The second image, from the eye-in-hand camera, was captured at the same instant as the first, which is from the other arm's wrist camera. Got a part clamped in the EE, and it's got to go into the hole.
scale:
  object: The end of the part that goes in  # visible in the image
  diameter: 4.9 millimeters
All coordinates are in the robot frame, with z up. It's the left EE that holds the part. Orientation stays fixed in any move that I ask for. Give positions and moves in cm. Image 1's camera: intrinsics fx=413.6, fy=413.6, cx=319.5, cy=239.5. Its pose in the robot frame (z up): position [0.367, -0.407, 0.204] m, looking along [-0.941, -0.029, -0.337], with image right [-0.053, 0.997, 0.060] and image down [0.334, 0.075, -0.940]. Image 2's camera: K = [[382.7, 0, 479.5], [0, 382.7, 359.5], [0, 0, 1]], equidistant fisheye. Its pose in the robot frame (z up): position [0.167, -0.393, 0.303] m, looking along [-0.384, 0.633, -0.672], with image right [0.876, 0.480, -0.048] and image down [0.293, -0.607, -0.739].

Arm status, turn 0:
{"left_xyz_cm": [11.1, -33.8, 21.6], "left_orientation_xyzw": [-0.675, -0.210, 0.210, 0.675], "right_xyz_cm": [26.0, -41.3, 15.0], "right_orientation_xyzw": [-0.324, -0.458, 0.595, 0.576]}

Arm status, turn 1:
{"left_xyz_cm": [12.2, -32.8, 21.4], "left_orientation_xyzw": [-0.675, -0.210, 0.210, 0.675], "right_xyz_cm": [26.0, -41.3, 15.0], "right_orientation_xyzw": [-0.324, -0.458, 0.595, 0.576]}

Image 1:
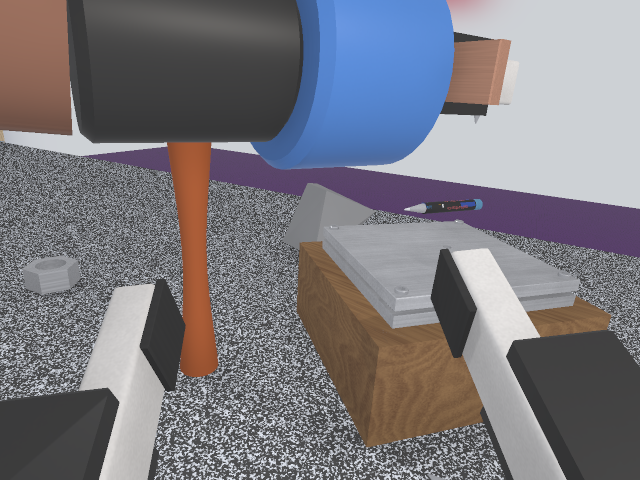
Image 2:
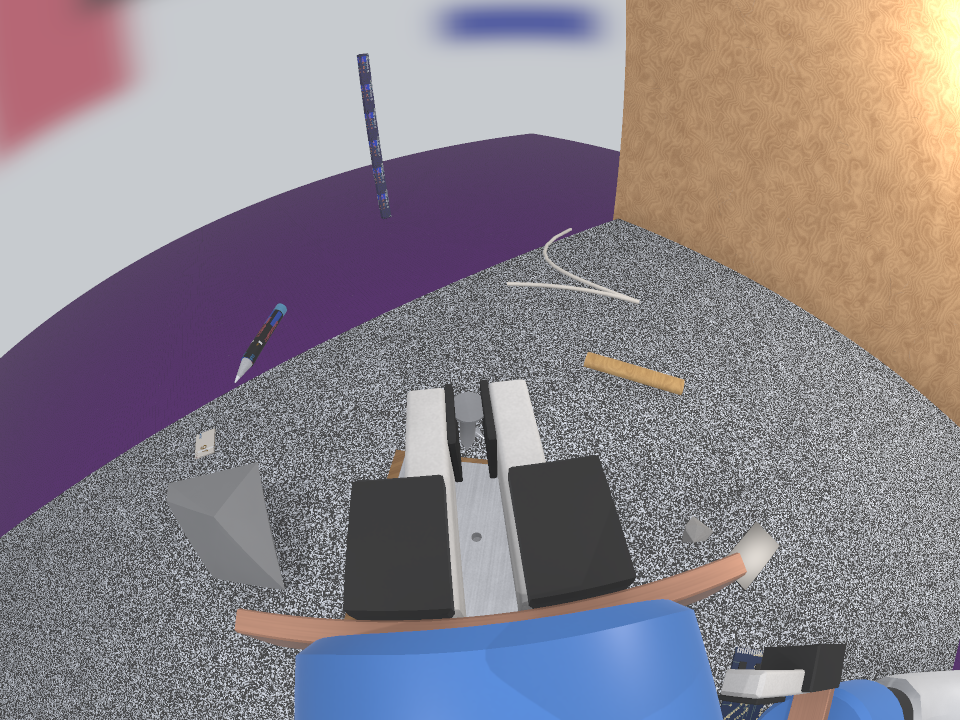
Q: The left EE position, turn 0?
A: [11.1, -33.8, 21.6]
